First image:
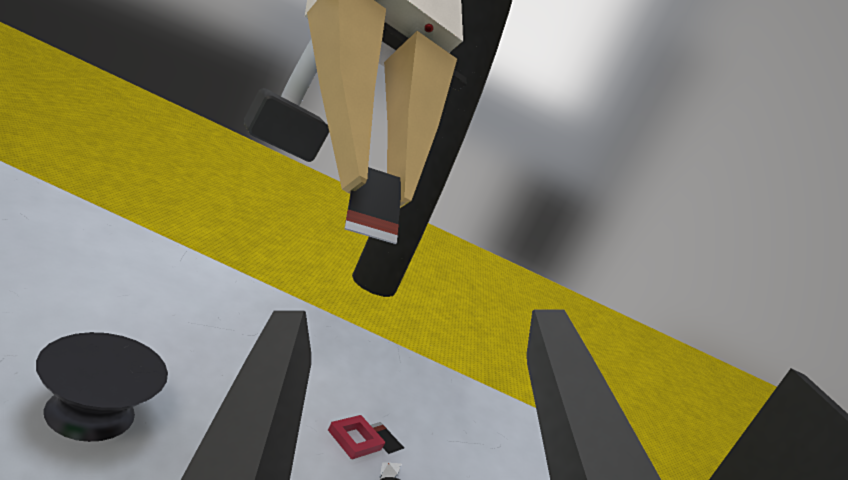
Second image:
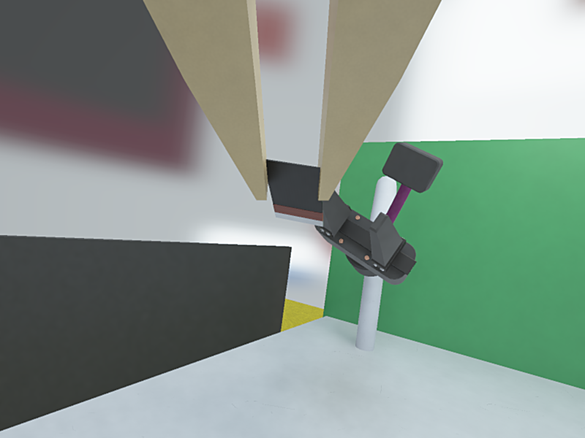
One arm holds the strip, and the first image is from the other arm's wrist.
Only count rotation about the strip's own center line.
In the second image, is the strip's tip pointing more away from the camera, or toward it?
Away

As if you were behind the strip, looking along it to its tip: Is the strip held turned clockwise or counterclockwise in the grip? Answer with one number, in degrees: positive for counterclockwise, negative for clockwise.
-17.8

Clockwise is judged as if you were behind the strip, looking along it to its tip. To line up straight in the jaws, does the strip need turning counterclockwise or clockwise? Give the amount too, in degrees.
17.8° counterclockwise
